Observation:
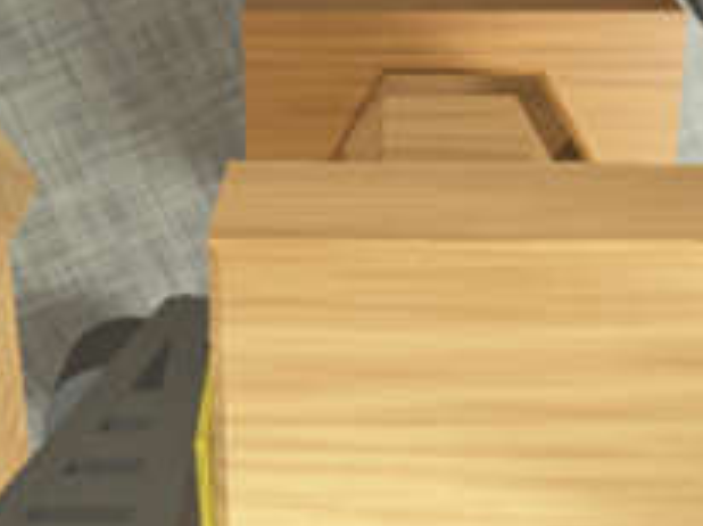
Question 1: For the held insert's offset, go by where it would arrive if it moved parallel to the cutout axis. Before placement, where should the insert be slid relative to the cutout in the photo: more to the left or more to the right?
It should be slid more to the right.
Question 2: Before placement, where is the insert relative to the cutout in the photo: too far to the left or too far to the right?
It's too far to the left.
